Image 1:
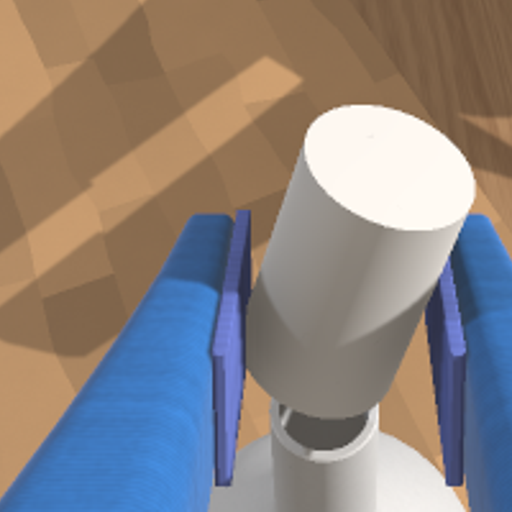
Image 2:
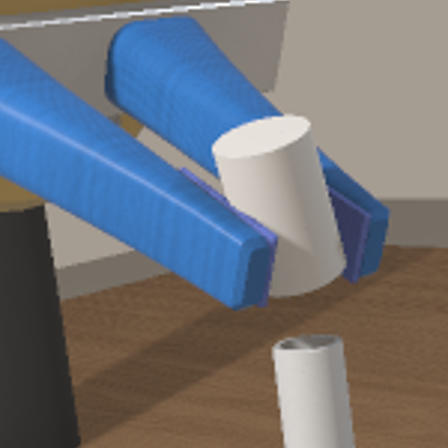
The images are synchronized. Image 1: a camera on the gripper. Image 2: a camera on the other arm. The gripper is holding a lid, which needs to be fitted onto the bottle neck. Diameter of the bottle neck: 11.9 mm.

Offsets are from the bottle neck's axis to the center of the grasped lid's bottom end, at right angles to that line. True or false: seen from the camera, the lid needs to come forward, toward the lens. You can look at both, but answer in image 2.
True

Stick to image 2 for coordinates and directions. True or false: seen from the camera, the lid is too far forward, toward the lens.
False

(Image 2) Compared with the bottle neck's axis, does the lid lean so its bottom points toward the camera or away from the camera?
Away

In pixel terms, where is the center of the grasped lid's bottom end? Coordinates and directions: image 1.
[316, 350]

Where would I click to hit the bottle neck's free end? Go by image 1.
[324, 407]

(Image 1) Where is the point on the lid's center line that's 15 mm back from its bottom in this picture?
[358, 246]

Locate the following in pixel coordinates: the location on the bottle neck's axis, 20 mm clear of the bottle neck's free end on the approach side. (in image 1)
[323, 294]

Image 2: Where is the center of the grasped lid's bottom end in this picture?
[299, 273]

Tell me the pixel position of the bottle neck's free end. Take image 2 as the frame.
[307, 342]

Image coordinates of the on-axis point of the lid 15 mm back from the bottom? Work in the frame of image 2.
[277, 194]

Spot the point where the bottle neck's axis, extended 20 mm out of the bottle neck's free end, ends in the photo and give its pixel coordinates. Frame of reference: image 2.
[293, 227]

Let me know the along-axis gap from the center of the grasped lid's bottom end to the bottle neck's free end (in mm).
11.8

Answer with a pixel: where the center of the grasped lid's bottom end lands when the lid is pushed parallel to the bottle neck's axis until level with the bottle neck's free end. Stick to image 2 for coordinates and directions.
[307, 341]

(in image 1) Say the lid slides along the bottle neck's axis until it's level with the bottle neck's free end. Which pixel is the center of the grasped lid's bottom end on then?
[317, 414]

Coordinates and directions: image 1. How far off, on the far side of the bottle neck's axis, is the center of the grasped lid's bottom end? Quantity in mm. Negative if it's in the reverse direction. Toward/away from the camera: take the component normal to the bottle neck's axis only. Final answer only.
-0.8

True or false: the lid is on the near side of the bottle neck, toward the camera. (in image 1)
True
